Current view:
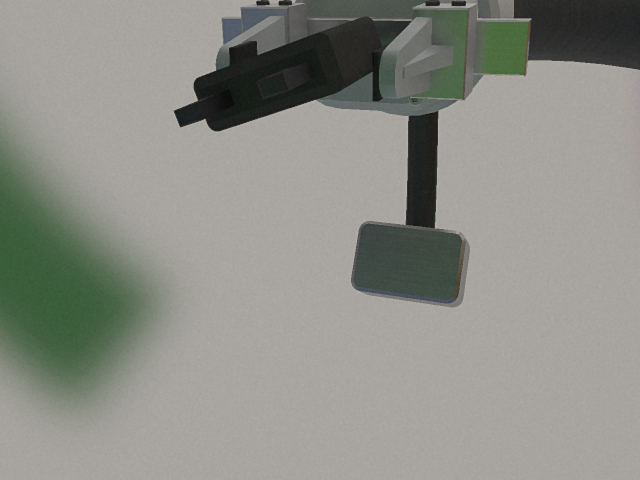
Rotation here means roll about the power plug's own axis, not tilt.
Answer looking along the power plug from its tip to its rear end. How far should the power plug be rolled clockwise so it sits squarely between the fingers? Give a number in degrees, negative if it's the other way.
19

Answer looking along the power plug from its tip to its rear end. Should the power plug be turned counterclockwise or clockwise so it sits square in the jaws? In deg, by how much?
19° clockwise

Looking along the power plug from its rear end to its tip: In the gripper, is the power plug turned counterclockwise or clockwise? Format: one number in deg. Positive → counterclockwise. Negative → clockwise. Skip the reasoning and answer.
-19

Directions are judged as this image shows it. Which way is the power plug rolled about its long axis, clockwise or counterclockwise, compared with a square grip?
Counterclockwise
